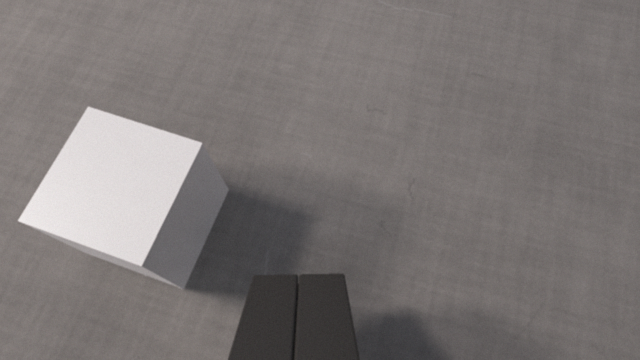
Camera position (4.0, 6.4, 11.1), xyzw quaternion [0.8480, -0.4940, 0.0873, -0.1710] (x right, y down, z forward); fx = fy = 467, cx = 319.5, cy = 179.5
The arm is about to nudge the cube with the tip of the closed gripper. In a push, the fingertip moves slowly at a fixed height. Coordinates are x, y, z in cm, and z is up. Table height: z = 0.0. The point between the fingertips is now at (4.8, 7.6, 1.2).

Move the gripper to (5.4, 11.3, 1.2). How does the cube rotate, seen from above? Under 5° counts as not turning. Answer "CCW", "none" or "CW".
CCW

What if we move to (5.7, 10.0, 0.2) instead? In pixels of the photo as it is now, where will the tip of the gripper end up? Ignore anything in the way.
(236, 225)
